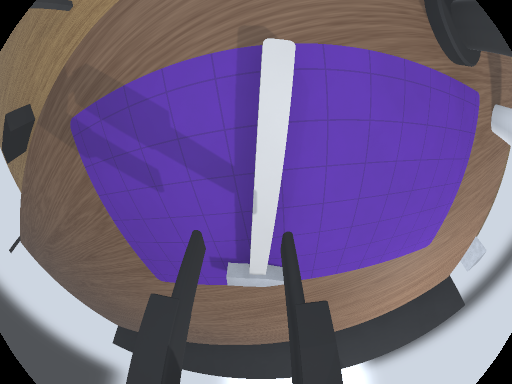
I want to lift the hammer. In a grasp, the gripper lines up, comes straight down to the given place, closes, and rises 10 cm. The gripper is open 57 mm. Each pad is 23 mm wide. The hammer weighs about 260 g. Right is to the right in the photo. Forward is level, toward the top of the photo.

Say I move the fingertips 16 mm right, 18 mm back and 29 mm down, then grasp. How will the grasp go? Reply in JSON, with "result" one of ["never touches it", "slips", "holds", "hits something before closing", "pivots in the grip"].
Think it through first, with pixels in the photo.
Open fingertips: [231, 230] and [293, 230]
Their height above the table: 11 mm
Way in: clear.
The fingers overlap it by 5 mm from their tips.
Width at the pads: 19 mm
Once gripped, the pads press on it head-on.
Weight: about 260 g
Center of mass: [255, 267], 62 mm horizontally from the middle of where it's gripped
The pads can hold that.
Answer: {"result": "holds"}

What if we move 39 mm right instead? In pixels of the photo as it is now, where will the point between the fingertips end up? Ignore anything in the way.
[295, 240]

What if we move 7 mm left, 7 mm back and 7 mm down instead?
[234, 240]

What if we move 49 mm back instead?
[245, 275]

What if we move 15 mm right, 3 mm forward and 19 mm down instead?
[262, 220]

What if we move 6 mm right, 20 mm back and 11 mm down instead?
[251, 247]

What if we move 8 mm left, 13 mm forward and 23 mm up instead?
[225, 254]
